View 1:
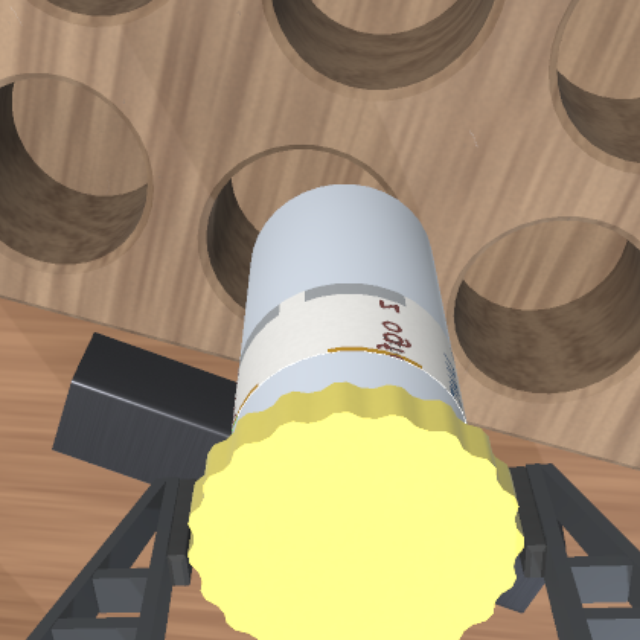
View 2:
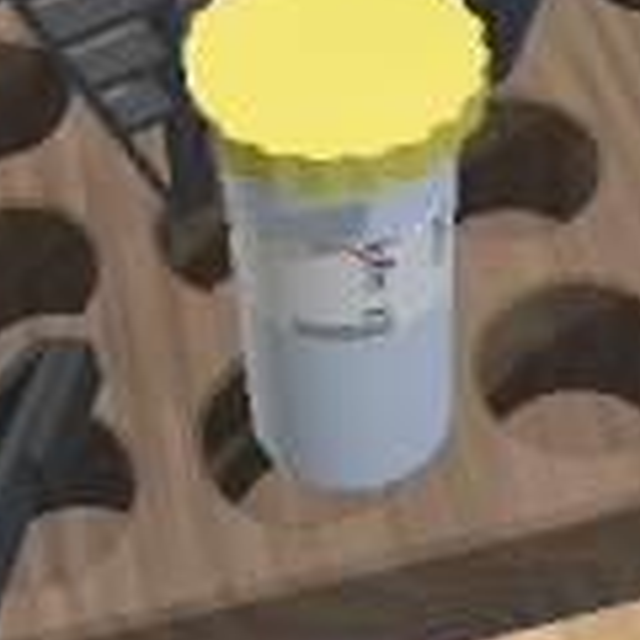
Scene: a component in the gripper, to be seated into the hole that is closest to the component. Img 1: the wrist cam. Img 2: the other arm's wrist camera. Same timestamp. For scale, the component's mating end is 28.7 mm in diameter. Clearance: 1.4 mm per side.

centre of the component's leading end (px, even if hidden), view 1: (340, 267)
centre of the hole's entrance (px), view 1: (301, 247)
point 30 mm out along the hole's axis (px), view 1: (283, 340)
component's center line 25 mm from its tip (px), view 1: (343, 345)
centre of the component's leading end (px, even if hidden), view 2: (351, 411)
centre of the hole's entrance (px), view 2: (306, 426)
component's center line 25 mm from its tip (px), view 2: (345, 300)
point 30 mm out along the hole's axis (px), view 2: (281, 301)
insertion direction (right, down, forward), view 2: [0.06, 0.63, 0.78]
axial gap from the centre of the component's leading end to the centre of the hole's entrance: 2 mm
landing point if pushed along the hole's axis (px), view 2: (352, 419)
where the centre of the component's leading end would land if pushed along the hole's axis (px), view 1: (341, 261)
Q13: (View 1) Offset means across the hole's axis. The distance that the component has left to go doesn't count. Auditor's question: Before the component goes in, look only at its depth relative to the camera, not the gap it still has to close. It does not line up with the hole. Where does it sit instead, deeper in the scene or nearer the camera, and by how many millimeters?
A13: Deeper in the scene, 2 mm
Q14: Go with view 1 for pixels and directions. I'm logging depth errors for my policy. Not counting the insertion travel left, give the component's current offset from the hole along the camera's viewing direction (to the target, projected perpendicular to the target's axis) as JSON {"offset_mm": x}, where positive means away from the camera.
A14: {"offset_mm": 2}
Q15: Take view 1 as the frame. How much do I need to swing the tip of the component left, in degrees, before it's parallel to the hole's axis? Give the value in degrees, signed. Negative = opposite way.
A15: -4.1
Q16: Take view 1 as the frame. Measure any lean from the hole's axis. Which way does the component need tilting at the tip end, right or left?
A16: Right
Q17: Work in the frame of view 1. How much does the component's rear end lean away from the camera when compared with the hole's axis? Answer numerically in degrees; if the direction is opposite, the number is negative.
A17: -1.1
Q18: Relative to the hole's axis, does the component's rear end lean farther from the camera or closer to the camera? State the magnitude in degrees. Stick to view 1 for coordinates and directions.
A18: 1.1 degrees closer
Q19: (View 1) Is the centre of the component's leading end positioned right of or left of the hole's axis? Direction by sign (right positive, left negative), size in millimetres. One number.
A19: +7
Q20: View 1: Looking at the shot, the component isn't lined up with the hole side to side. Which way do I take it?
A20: Left
